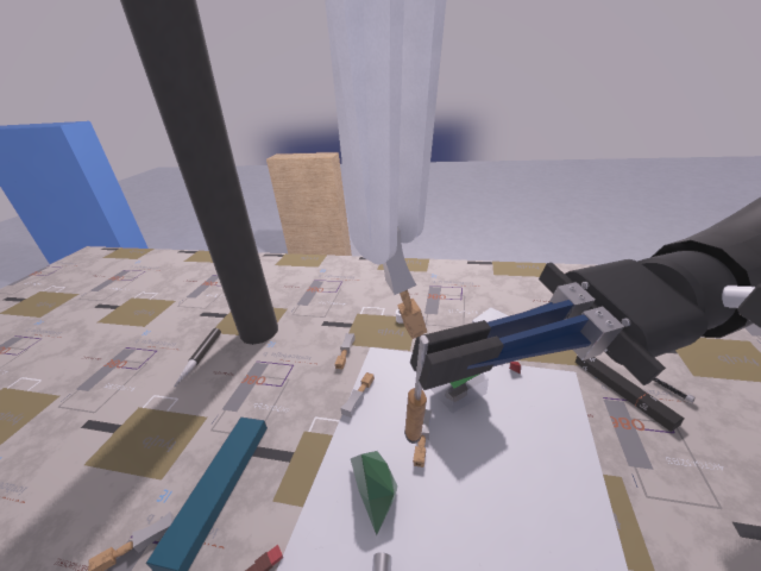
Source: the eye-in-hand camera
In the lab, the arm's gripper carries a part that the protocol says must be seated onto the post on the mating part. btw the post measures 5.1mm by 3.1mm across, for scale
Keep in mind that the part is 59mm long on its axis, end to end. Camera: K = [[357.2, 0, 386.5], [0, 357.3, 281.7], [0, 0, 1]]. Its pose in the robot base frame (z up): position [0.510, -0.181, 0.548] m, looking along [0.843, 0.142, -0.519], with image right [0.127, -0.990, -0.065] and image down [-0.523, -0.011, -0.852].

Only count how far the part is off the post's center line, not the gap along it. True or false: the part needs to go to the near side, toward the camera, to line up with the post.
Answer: True

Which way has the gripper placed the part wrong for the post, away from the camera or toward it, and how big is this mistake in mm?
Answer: Away from the camera, 3 mm.

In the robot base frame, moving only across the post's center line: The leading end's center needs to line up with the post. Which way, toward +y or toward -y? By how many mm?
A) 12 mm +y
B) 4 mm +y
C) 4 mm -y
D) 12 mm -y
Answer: C

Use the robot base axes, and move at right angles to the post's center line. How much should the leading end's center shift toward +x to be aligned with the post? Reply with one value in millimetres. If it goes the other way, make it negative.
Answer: -3

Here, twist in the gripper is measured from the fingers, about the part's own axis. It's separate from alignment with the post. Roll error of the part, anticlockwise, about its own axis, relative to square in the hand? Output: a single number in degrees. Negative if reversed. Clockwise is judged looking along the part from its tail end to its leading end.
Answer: -31

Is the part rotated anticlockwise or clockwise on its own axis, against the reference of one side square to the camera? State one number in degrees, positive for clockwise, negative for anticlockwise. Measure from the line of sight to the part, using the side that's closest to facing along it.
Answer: -9

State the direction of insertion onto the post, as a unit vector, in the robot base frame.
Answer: [0.22, 0.09, -0.97]

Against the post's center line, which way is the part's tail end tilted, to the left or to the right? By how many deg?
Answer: Left, 17 degrees

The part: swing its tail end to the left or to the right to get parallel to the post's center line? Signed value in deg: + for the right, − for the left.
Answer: 17

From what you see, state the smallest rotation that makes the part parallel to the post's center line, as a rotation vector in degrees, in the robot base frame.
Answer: [16, -5, 3]

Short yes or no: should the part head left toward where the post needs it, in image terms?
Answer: No

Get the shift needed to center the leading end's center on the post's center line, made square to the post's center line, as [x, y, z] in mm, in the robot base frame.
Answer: [-2.9, -4.4, -1.1]

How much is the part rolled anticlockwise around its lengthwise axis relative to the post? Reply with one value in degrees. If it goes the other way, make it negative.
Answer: -1

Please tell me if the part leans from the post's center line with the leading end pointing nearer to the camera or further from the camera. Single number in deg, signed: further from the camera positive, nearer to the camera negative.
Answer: -4

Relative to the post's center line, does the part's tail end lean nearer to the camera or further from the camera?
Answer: Further

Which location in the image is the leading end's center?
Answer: (416, 329)

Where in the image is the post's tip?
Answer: (424, 339)

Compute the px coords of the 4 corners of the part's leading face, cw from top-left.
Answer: (404, 326), (419, 319), (428, 332), (412, 339)

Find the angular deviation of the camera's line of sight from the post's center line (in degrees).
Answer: 37 degrees

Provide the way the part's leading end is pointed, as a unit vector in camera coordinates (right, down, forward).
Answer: [0.27, 0.76, 0.59]

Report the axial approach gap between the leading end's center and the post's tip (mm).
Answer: 3 mm

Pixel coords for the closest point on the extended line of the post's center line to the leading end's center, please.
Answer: (424, 335)

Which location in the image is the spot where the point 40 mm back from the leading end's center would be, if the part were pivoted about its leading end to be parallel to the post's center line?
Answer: (421, 270)

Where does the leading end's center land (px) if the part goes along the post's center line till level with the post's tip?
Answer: (415, 333)
